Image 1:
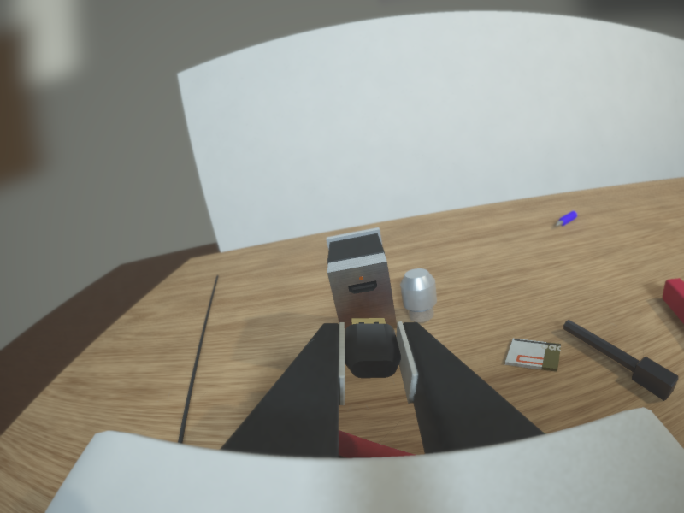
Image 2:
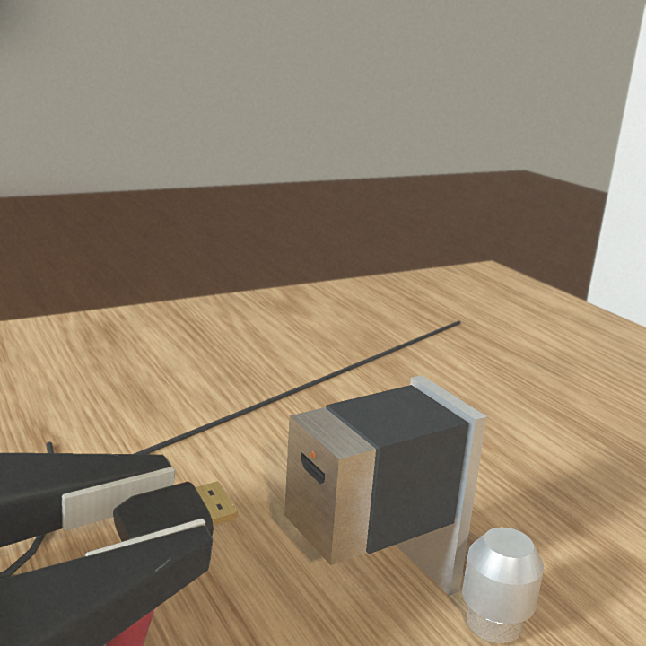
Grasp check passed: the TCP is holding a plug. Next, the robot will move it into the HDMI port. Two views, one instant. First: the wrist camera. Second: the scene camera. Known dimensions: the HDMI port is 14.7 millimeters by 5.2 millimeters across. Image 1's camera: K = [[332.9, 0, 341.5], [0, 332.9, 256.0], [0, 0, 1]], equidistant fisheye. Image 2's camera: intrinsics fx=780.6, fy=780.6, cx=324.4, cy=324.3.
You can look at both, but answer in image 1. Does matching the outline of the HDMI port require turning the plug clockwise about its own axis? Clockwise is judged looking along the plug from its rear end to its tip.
No

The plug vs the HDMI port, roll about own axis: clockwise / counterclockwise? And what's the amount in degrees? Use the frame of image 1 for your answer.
Clockwise, 11°

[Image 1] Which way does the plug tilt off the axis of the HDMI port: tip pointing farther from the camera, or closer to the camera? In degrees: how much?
0°

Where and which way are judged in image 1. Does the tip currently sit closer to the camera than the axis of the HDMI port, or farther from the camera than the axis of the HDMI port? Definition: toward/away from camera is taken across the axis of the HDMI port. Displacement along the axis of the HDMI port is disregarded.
Farther

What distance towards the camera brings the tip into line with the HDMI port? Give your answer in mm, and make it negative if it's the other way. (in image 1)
3
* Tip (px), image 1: (367, 322)
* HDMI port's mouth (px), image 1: (362, 287)
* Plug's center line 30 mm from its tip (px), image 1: (373, 364)
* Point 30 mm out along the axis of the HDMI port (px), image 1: (366, 316)
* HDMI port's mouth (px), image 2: (312, 469)
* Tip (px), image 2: (227, 501)
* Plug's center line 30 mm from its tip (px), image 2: (131, 529)
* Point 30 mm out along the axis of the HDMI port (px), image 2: (227, 493)
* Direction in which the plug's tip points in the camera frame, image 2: [0.85, -0.15, 0.51]
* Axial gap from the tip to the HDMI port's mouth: 30 mm
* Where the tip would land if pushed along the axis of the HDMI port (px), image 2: (311, 477)
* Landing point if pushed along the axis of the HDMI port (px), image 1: (363, 292)
